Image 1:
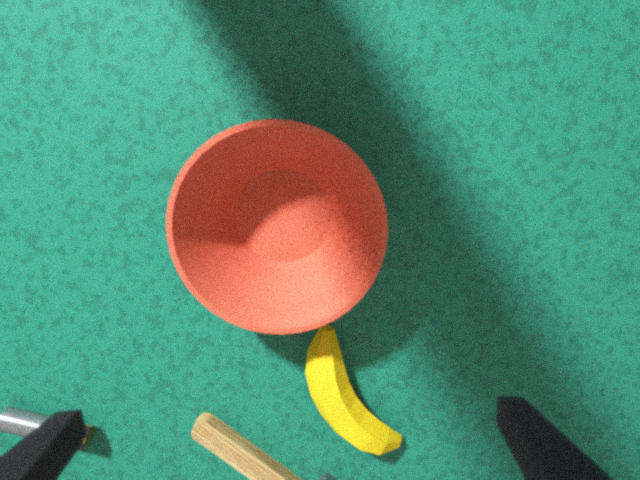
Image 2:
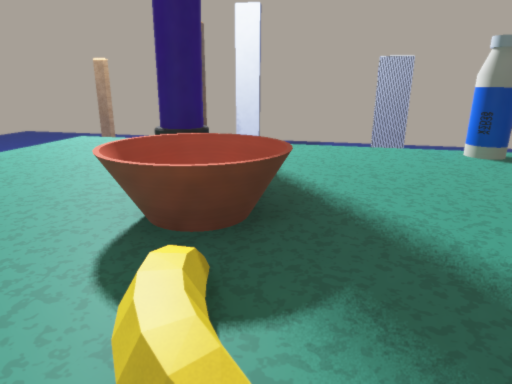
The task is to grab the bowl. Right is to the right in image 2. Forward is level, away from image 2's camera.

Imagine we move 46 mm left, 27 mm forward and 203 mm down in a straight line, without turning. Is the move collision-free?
Yes.
